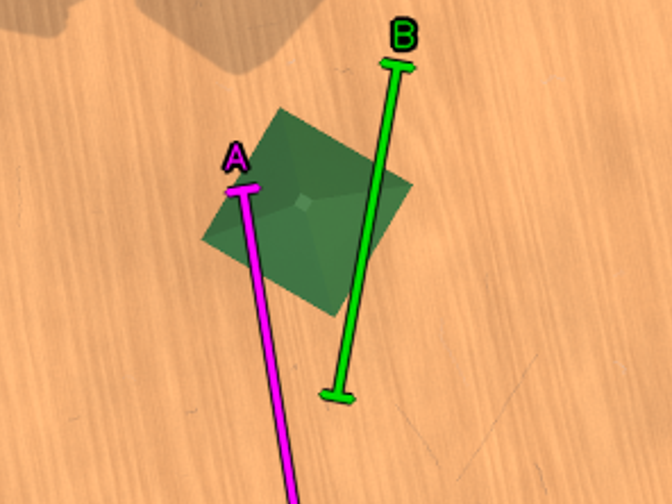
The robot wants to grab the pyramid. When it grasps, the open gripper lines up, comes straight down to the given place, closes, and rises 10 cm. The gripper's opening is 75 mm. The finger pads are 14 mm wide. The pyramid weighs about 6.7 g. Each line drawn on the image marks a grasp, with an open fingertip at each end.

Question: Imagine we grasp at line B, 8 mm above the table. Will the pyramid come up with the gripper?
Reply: No
